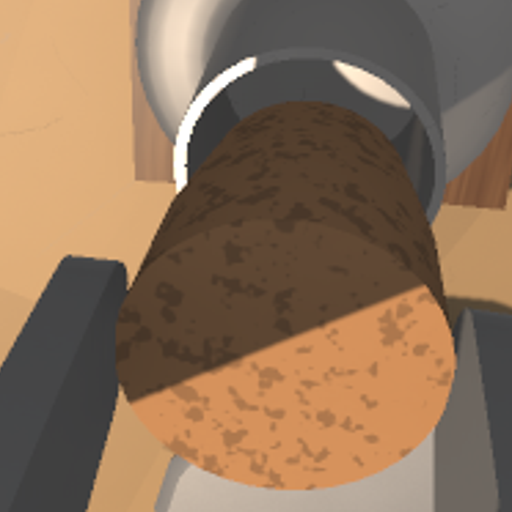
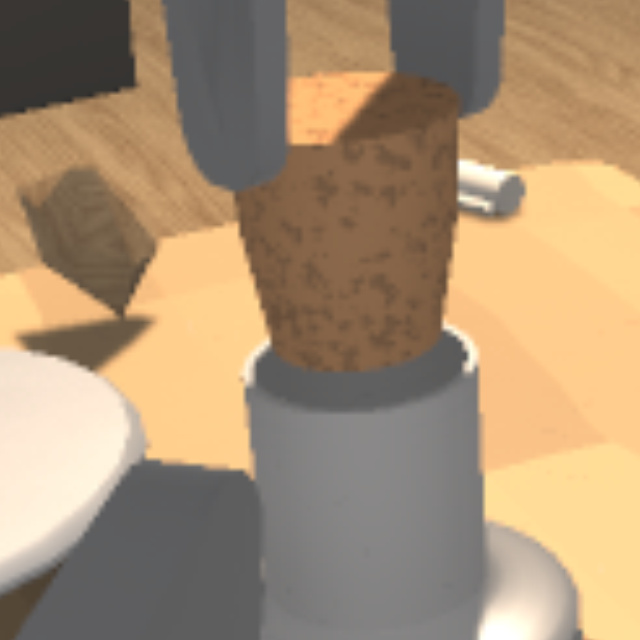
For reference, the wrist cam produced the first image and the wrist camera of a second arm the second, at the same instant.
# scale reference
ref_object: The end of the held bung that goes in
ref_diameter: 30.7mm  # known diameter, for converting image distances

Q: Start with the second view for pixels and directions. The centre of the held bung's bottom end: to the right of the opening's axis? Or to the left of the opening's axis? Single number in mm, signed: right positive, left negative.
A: -0.2

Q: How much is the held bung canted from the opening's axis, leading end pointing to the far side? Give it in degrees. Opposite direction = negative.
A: 0
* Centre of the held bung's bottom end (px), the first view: [307, 191]
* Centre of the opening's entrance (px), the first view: [309, 174]
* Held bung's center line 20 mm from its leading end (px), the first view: [294, 280]
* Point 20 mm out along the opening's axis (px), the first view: [297, 257]
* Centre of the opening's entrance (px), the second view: [359, 360]
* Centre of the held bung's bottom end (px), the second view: [356, 335]
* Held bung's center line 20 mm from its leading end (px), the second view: [347, 208]
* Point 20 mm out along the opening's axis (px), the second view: [351, 234]
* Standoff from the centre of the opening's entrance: 4.0 mm
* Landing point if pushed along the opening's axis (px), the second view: [358, 360]
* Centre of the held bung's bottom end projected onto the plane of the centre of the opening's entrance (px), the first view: [309, 177]
